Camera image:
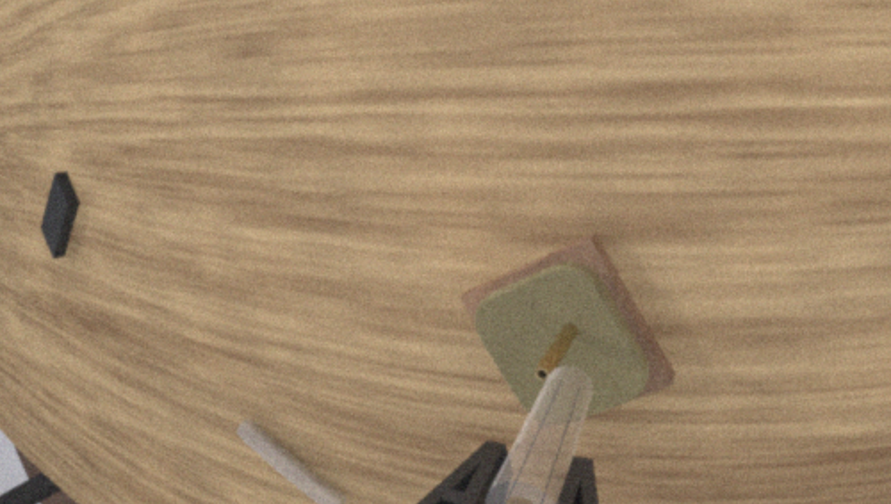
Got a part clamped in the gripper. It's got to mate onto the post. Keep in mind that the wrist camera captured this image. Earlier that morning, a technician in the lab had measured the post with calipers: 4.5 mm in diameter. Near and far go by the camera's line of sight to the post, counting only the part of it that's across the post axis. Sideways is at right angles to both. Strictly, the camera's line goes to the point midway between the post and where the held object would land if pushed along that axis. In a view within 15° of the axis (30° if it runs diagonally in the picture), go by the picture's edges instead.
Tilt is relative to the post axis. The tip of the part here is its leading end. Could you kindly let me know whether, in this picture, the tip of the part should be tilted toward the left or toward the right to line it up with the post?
The tip should be tilted toward the right.
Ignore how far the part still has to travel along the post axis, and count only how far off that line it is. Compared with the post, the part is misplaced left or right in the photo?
Right
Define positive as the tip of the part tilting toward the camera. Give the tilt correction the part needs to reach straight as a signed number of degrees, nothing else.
11
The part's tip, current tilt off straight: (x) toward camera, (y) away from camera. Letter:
y
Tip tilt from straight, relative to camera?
11° away from the camera.
